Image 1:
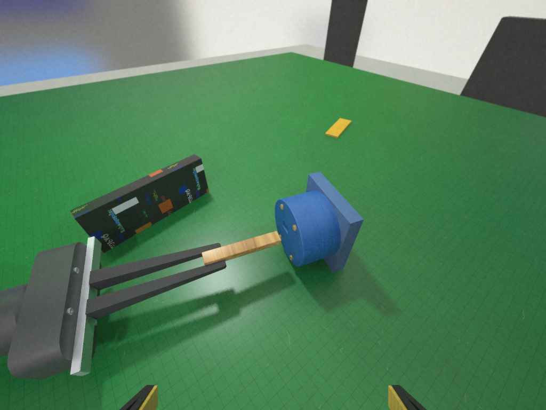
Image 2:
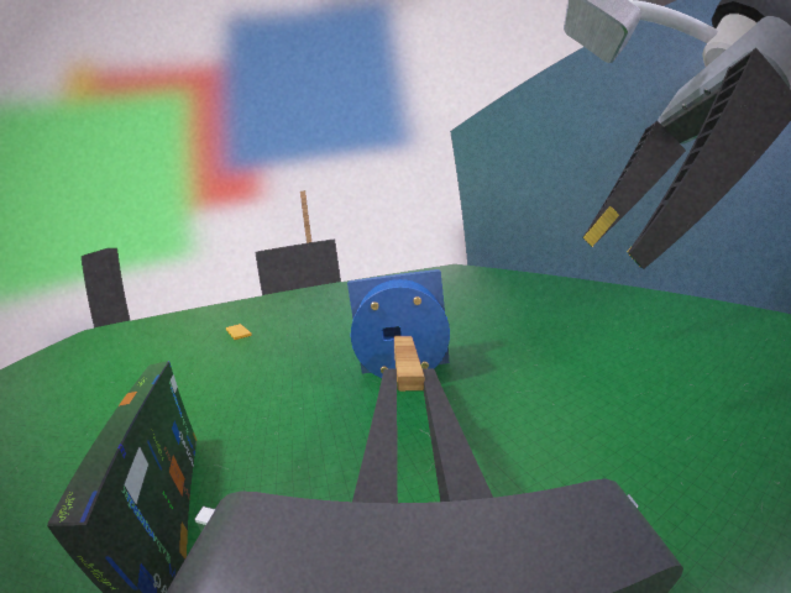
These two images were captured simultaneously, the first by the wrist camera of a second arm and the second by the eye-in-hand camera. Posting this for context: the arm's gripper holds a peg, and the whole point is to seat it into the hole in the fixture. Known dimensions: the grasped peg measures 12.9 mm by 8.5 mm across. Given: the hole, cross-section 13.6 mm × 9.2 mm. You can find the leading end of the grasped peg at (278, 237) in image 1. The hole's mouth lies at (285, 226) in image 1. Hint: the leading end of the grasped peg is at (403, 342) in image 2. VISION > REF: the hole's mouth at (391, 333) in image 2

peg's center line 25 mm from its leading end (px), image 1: (256, 244)
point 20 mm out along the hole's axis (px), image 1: (268, 232)
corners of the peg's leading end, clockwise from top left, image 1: (276, 231), (281, 240), (280, 243), (276, 234)
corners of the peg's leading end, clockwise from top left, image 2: (394, 337), (411, 337), (411, 347), (394, 347)
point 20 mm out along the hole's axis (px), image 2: (391, 341)
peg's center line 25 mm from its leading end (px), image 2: (405, 352)
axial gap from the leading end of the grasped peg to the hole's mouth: 10.8 mm
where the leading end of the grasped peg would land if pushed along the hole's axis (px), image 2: (402, 337)
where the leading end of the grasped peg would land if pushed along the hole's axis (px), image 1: (287, 234)

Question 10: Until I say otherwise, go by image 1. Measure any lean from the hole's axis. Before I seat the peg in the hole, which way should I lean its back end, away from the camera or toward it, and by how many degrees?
Away from the camera, by 4 degrees.

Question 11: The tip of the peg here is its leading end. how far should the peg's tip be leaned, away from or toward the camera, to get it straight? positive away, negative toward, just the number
-4°

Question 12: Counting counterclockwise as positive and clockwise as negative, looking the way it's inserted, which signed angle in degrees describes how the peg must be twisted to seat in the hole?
7°

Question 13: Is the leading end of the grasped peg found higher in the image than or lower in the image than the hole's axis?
lower

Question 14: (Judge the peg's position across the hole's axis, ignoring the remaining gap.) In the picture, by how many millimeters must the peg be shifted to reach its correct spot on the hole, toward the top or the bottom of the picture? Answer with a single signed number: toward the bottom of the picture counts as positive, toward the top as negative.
-8.7 mm

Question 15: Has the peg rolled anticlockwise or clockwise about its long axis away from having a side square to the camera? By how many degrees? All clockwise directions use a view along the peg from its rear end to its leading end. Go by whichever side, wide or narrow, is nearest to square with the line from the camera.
Can't tell exactly from this view: probably between 16° anticlockwise and 54° anticlockwise. A closer look or another angle would help.

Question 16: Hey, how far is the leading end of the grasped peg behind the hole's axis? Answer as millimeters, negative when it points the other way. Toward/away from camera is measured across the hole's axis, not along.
-1.2
